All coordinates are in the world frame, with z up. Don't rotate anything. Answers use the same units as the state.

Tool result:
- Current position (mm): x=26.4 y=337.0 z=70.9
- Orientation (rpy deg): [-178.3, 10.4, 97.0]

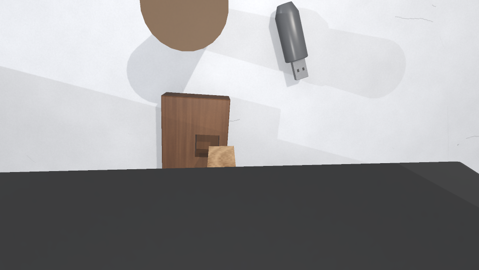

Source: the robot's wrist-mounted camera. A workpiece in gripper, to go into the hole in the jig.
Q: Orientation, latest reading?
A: [-178.3, 10.4, 97.0]
